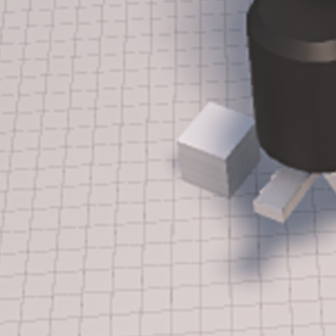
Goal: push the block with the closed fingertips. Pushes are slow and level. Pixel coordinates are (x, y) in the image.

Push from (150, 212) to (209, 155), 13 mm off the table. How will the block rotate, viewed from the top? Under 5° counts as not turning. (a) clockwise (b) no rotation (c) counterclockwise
b
